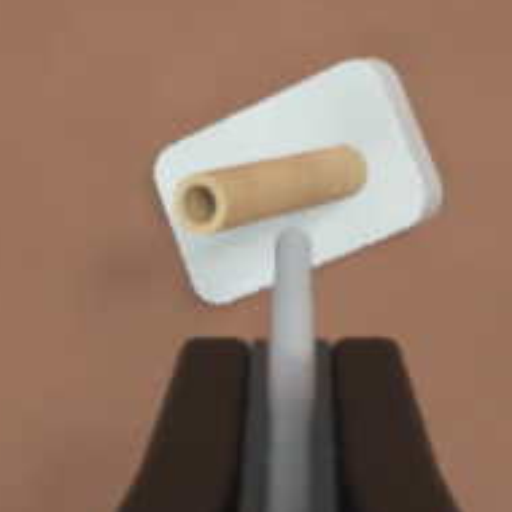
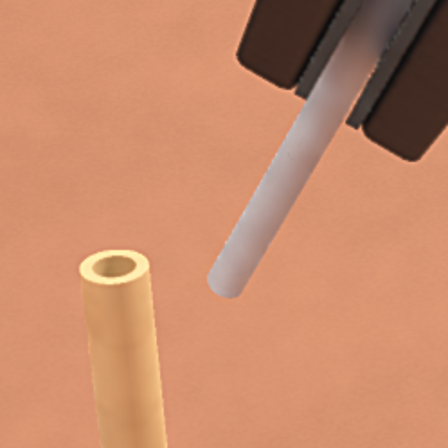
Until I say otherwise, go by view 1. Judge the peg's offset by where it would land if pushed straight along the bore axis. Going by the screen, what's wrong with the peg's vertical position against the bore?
It's low

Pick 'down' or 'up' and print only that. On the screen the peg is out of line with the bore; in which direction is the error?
down

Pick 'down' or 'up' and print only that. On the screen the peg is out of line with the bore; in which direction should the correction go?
up

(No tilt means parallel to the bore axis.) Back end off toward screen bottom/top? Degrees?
Toward screen bottom, 21°

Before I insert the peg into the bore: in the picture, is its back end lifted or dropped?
Dropped

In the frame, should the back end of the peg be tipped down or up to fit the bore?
up

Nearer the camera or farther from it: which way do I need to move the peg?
Farther from it.

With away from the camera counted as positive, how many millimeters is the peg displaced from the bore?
-13 mm

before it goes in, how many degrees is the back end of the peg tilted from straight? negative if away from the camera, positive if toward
+25°
